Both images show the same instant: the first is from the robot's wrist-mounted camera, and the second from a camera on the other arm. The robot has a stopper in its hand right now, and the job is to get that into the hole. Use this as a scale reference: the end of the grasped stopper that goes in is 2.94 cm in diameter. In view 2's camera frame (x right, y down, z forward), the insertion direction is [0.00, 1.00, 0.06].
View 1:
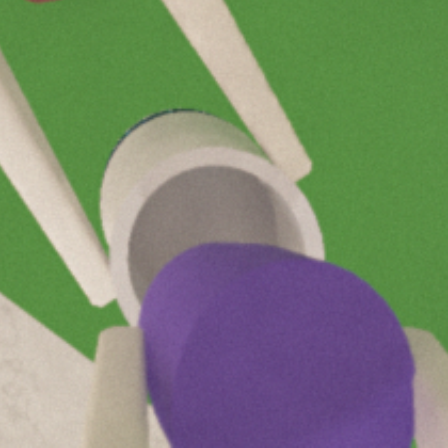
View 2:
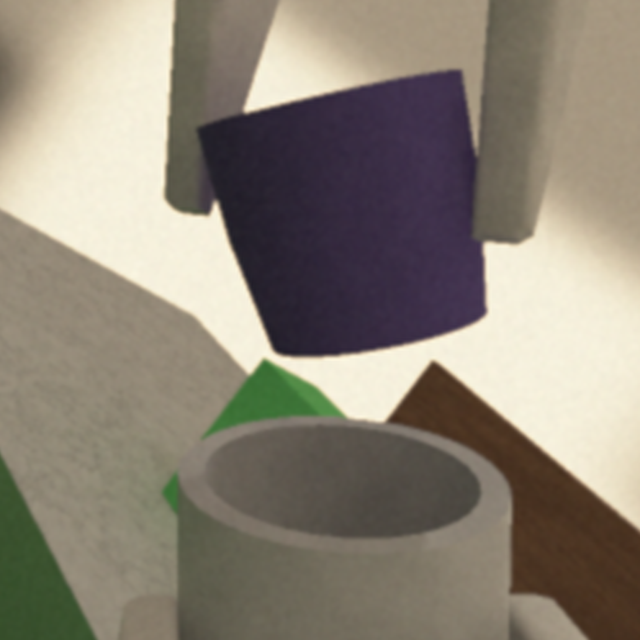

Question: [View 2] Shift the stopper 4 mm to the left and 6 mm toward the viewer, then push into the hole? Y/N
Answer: No. Tilt the stopper's back end 13° to the right and 5° toward the viewer, pivoting on its leading end. Then make that move, and push it straight in.

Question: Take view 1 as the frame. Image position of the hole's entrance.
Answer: (216, 257)

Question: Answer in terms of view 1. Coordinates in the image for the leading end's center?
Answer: (217, 329)

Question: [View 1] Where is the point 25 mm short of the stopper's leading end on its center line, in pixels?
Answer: (292, 393)

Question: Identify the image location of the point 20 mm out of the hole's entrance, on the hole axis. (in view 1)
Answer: (232, 289)

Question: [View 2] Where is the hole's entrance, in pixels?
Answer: (339, 473)

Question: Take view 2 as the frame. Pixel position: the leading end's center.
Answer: (377, 329)

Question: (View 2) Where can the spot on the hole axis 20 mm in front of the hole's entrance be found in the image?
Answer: (341, 295)

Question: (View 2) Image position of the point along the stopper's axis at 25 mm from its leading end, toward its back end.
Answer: (330, 117)

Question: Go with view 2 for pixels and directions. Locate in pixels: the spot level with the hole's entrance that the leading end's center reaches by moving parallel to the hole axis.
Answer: (376, 456)

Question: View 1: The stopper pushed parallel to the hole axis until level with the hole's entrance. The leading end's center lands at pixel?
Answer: (207, 301)
